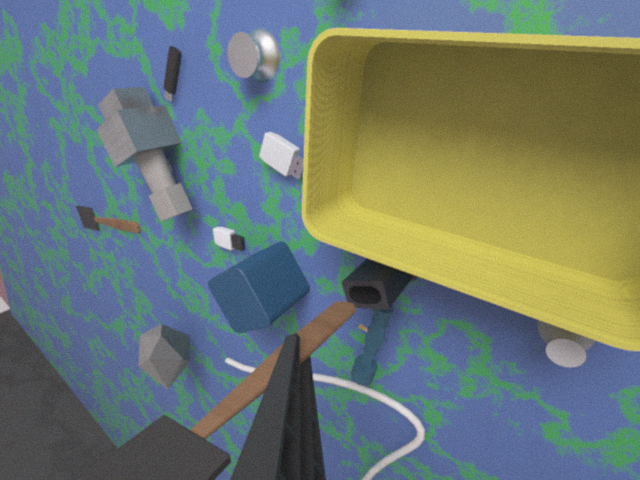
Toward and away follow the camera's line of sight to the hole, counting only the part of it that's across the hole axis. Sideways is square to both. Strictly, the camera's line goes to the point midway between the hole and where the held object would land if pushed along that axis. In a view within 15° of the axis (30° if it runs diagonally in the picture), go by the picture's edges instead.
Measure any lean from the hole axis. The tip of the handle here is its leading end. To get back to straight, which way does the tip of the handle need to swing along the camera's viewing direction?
Toward the camera

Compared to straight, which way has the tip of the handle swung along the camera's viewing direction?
Away from the camera

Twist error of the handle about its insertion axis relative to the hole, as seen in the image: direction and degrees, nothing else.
clockwise 13°

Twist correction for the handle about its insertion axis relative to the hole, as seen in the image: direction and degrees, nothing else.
counterclockwise 13°

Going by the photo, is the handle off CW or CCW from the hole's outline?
It's off 13° CW.

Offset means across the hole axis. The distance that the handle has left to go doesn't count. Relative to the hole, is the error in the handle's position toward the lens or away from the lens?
Away from the lens

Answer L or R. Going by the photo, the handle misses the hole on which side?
L

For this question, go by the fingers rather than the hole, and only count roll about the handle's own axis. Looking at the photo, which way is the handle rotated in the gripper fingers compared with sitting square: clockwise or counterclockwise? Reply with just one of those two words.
clockwise

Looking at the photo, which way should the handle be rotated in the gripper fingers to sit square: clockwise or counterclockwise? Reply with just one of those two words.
counterclockwise

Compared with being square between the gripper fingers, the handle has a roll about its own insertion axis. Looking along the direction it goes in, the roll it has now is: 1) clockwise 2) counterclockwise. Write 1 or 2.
1
